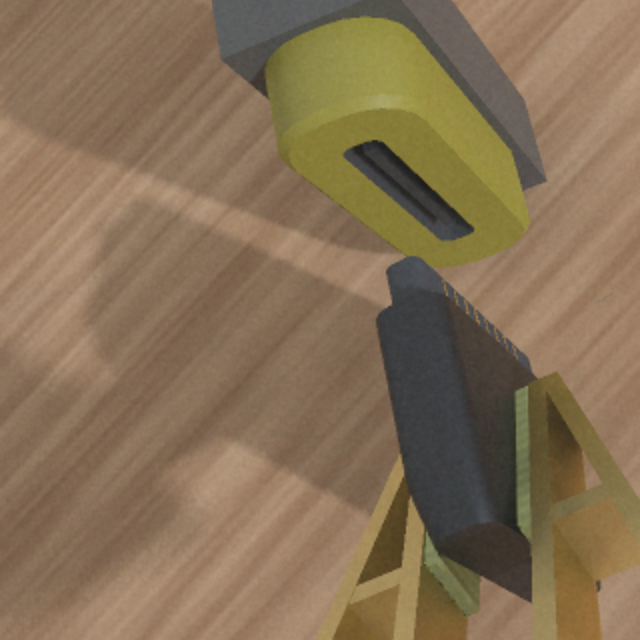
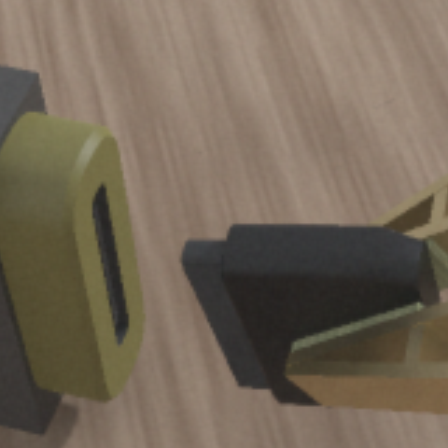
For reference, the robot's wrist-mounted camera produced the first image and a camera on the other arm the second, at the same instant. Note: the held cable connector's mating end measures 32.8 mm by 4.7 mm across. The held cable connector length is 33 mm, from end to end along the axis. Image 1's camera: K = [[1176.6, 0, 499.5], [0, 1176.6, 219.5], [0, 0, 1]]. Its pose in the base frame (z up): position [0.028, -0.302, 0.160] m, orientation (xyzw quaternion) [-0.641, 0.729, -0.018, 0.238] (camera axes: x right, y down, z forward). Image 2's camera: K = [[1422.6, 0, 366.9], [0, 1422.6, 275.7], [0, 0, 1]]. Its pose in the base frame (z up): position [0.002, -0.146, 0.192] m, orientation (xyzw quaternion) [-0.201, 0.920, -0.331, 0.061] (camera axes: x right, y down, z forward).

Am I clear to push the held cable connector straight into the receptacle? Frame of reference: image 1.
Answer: Not yet. Swing the held cable connector's tail end 12.2° to the far side, pivoting on its leading end. Twist it 3.7° clockwise, as seen from its tail end. Move the held cable connector 2.4 mm left and 6.5 mm to the near side. Then push it straight in.
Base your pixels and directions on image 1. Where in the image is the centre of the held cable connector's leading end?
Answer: [462, 317]
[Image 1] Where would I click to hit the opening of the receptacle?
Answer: [414, 195]
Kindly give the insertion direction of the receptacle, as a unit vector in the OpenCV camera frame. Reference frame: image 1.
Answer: [-0.23, -0.88, 0.41]
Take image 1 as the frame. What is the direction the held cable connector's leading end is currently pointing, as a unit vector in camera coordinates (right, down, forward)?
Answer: [-0.22, -0.77, 0.60]
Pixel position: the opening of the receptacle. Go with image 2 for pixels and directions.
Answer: [111, 269]
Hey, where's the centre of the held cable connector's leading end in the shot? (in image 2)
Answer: [214, 317]
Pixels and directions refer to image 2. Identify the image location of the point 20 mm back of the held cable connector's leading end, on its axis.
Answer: [346, 321]
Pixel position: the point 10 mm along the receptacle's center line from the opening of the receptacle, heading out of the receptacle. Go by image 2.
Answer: [177, 283]
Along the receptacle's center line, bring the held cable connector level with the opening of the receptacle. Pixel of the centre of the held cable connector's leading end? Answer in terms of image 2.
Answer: [118, 296]
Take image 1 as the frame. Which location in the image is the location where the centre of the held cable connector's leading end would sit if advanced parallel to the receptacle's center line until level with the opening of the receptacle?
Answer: [438, 213]
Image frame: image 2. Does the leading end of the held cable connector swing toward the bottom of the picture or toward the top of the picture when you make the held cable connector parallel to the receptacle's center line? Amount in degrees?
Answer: up, 10.0°
